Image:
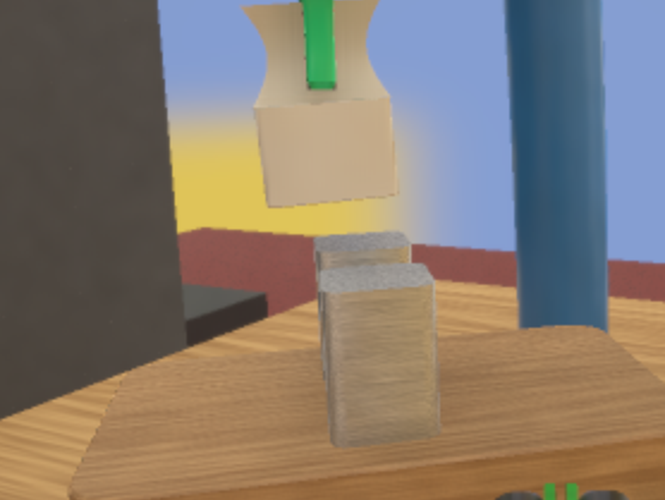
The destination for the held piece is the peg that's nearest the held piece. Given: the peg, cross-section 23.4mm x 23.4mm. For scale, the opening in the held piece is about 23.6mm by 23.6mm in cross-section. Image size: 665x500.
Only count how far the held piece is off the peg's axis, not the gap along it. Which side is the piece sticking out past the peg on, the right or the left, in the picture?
left
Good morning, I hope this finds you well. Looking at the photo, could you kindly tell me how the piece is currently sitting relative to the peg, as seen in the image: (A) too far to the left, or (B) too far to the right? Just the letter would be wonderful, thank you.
A
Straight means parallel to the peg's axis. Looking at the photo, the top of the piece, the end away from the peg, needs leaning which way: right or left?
right
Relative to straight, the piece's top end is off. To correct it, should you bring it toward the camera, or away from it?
away
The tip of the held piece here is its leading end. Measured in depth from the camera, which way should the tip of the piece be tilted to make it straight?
Toward the camera
